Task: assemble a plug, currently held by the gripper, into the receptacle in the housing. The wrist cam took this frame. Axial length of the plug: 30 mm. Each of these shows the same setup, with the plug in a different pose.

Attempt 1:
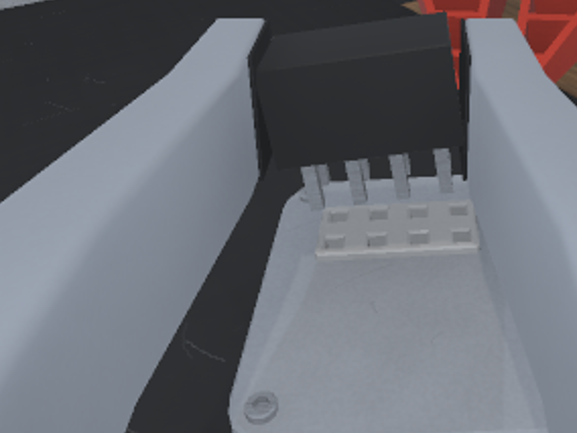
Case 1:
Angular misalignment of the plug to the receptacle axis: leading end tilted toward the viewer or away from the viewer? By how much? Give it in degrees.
2° toward
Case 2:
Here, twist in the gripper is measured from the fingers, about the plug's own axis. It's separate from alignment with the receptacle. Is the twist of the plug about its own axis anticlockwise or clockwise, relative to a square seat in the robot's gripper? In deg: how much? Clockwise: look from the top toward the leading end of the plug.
0°
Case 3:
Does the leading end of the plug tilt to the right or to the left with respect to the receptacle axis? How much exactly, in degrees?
5° right

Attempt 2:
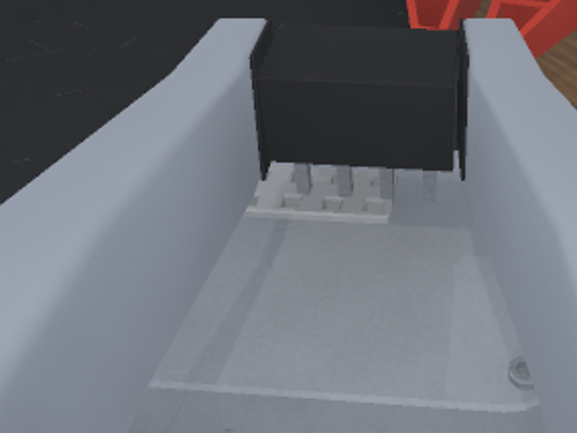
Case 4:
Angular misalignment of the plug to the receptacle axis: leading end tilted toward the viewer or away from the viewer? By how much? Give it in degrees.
9° away
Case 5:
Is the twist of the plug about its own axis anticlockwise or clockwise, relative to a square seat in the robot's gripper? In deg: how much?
5° clockwise
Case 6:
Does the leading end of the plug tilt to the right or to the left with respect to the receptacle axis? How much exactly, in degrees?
2° right

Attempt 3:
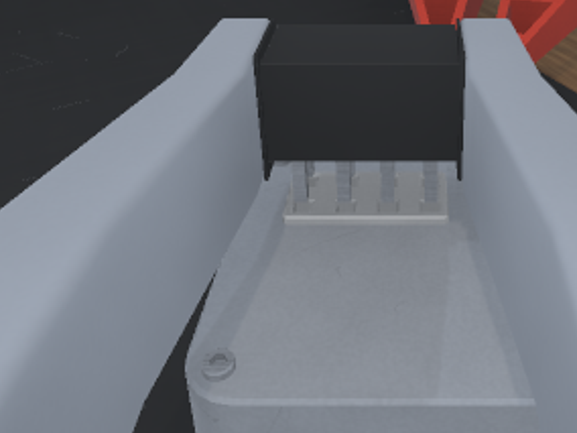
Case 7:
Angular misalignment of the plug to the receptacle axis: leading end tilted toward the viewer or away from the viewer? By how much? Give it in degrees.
0°
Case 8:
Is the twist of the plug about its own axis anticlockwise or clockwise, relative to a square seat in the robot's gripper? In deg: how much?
0°
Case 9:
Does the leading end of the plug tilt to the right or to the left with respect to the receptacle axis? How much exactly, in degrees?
0°

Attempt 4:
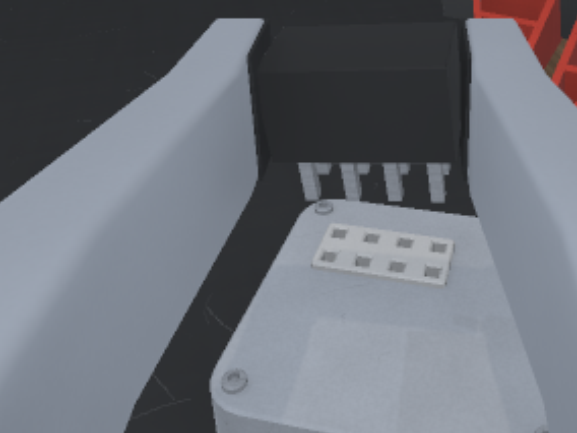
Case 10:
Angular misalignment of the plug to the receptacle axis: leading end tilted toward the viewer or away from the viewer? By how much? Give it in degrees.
2° away
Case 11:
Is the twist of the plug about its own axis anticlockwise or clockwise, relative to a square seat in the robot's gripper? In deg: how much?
8° clockwise
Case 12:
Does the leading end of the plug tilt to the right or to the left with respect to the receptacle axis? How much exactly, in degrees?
6° right

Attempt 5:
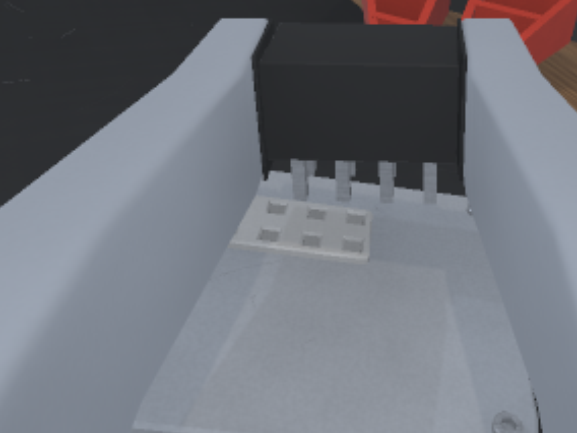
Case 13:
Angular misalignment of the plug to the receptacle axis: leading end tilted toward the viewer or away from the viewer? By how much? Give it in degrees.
0°
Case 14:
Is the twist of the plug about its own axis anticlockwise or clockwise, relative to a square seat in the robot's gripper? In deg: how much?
2° clockwise
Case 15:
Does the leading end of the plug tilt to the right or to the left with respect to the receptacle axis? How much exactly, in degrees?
9° right

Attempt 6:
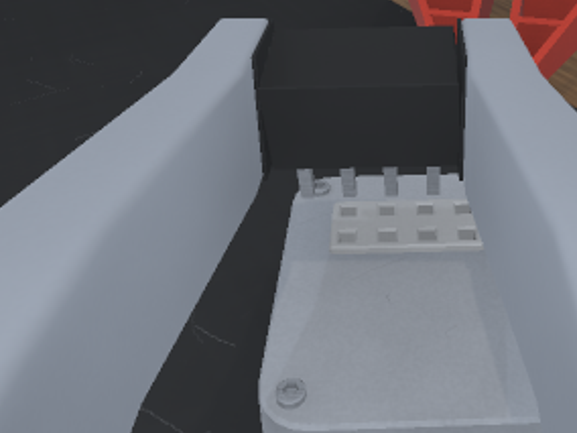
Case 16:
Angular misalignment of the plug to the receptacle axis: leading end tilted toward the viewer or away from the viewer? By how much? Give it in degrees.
11° away
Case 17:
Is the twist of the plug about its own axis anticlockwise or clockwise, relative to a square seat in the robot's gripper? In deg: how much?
0°
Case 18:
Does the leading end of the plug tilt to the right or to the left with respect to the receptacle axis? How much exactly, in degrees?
2° right

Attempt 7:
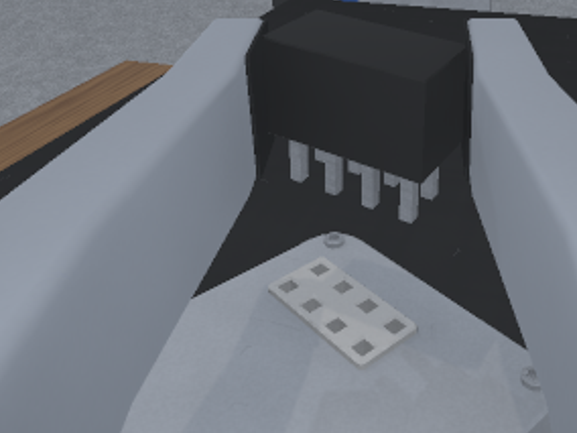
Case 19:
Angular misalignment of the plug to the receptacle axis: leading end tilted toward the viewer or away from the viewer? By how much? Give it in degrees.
4° away
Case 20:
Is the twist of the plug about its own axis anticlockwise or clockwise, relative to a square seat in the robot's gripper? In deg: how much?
28° clockwise
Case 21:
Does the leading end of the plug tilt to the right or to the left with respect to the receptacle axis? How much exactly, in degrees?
2° left

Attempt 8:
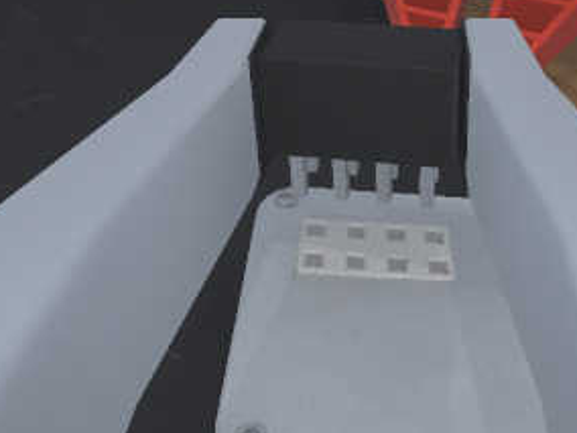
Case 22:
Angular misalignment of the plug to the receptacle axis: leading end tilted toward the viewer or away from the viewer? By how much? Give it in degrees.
3° toward
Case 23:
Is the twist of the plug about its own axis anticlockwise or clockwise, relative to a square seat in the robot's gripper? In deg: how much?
8° clockwise
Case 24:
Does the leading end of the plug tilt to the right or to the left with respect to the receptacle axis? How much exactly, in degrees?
8° right
